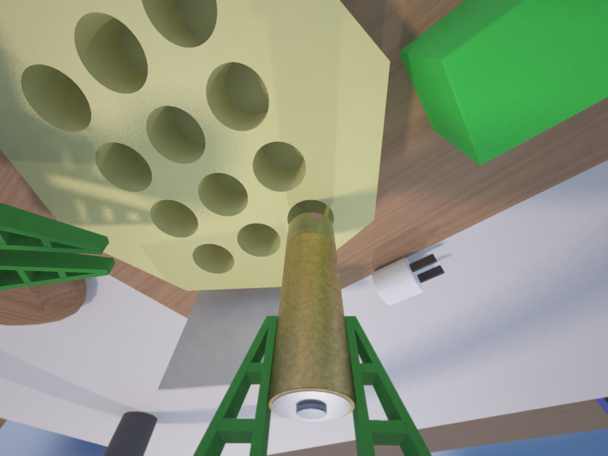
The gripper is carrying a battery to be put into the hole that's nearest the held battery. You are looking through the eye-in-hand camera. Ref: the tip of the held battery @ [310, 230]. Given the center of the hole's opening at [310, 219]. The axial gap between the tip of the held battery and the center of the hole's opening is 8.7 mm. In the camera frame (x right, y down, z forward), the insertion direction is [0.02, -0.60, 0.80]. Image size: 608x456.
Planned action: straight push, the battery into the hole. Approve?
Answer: Yes. It's lined up and straight, so push it straight in.
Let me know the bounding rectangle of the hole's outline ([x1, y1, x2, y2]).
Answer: [287, 199, 334, 237]
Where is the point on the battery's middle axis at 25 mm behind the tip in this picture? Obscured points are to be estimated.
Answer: [310, 270]
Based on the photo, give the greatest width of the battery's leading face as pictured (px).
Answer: 46
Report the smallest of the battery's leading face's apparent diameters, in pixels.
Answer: 36
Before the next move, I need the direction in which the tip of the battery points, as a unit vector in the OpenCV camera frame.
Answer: [0.02, -0.60, 0.80]
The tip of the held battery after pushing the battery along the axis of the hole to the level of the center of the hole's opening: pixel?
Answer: [310, 220]
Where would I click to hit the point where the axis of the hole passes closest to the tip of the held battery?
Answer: [310, 230]
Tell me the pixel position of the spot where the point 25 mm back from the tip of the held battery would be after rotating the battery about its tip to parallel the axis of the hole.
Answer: [311, 270]
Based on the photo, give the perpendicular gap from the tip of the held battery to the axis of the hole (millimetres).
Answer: 0.1
